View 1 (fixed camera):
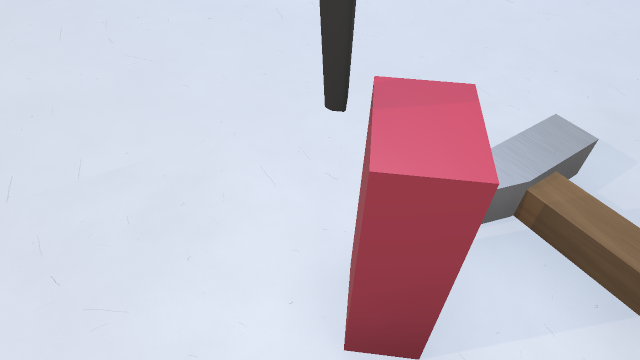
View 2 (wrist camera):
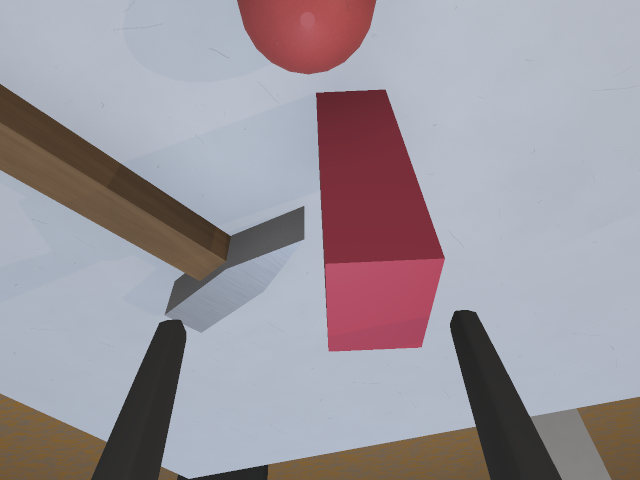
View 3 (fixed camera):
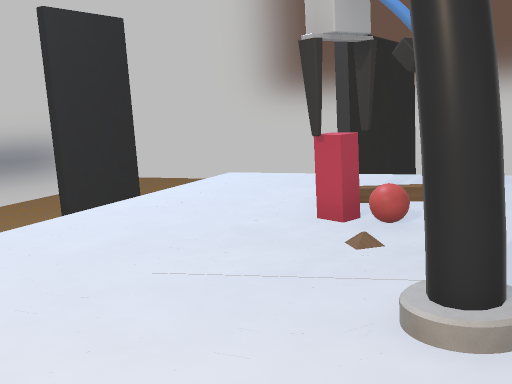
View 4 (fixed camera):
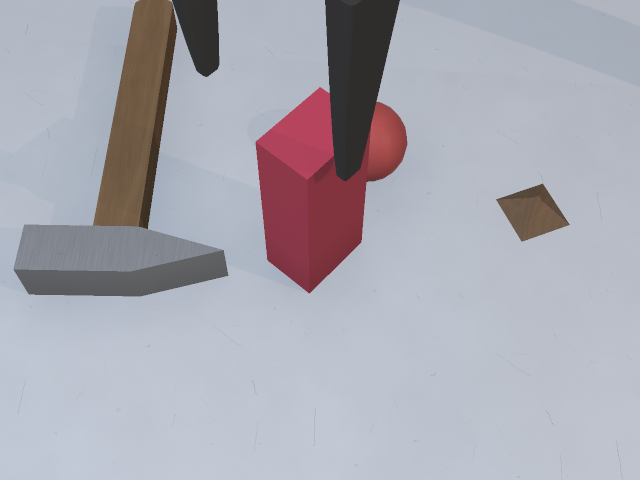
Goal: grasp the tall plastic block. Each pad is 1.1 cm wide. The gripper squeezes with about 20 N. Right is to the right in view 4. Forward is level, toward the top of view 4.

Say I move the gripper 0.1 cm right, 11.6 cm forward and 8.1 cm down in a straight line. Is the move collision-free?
No.
